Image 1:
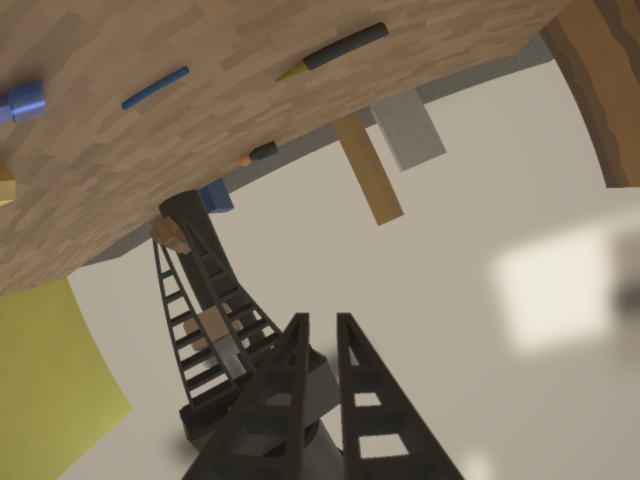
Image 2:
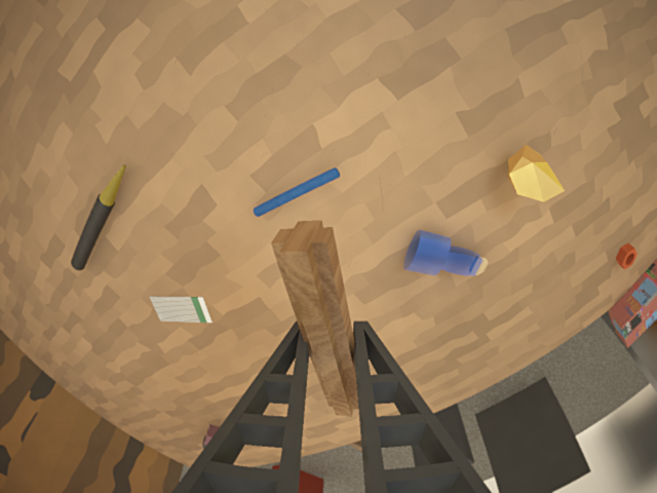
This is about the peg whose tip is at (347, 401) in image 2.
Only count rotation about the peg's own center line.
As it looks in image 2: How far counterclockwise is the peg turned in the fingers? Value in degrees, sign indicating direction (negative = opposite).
-12.7
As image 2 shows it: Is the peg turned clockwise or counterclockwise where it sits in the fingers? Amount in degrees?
clockwise, 12.7°
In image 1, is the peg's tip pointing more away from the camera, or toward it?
toward
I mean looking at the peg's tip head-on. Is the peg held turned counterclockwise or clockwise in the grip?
counterclockwise
